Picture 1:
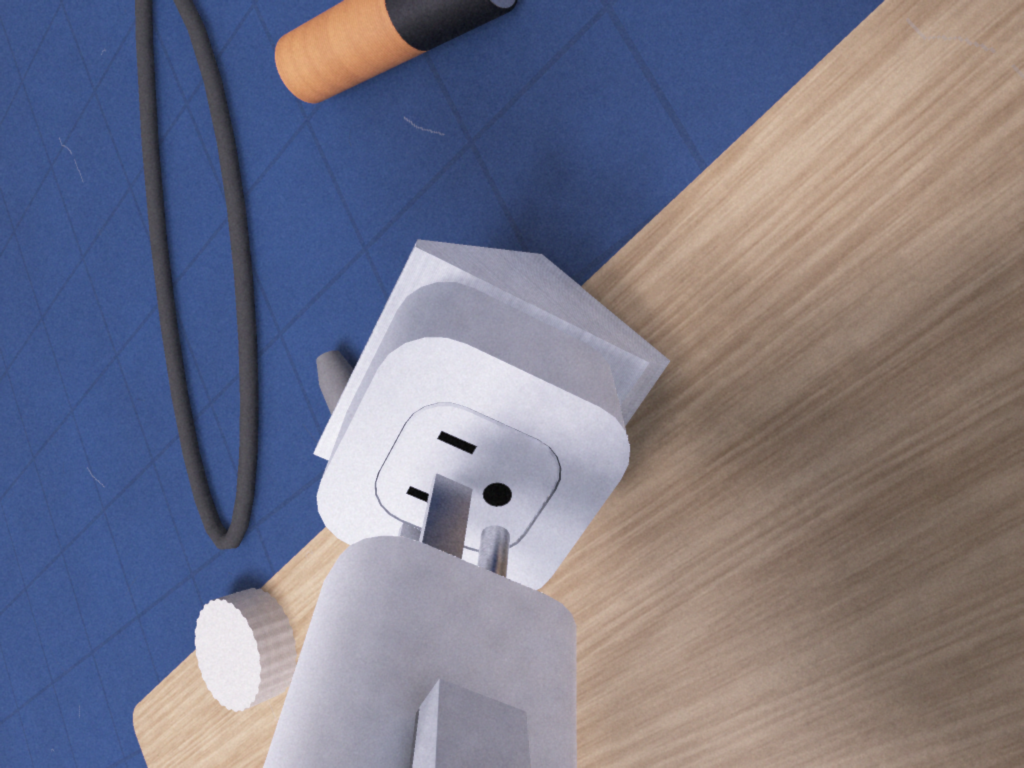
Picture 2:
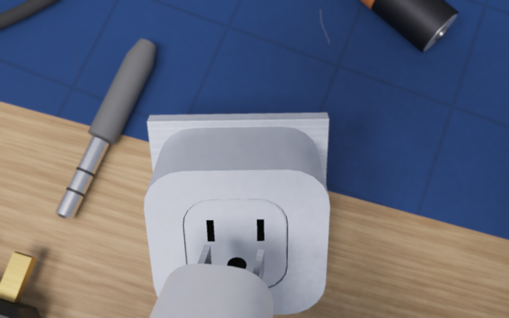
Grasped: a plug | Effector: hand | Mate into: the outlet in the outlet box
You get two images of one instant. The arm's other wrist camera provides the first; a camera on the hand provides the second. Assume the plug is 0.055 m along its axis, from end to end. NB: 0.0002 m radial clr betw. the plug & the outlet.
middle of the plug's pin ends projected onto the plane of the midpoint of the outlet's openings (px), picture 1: [467, 481]
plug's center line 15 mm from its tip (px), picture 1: [452, 592]
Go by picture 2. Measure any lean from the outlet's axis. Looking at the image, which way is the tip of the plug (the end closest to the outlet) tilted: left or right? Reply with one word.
right
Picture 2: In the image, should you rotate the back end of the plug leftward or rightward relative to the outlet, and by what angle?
Rightward, 8°
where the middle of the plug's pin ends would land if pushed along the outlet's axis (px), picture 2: [236, 246]
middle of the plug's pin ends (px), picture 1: [463, 519]
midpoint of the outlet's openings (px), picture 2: [236, 246]
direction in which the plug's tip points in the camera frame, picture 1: [0.06, -0.58, 0.81]
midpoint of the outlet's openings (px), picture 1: [467, 481]
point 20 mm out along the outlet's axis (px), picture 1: [461, 557]
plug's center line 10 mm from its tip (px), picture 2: [227, 302]
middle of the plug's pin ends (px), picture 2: [235, 273]
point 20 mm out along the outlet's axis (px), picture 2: [233, 300]
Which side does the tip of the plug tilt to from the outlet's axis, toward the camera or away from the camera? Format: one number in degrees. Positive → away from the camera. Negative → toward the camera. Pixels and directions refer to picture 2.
-1
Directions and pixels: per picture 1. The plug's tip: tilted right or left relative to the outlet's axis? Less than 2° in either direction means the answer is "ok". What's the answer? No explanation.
right
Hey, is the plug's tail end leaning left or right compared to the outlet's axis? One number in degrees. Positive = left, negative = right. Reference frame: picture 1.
3
